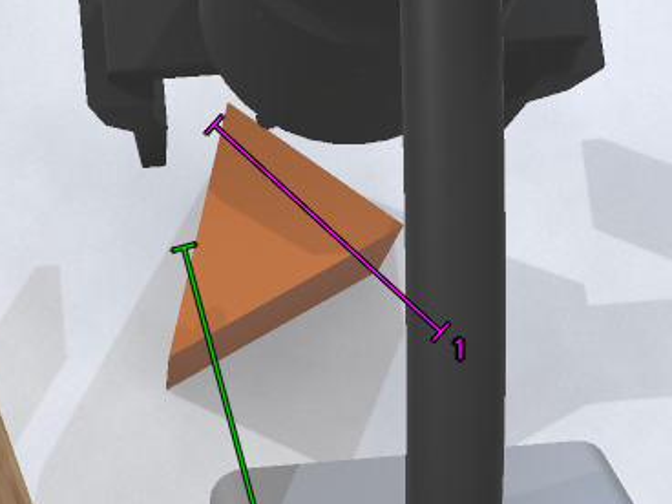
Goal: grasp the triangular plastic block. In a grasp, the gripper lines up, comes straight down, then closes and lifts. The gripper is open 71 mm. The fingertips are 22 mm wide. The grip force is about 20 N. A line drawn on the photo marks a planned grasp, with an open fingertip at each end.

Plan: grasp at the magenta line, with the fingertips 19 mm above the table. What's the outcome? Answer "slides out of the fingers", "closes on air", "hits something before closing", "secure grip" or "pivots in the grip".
secure grip
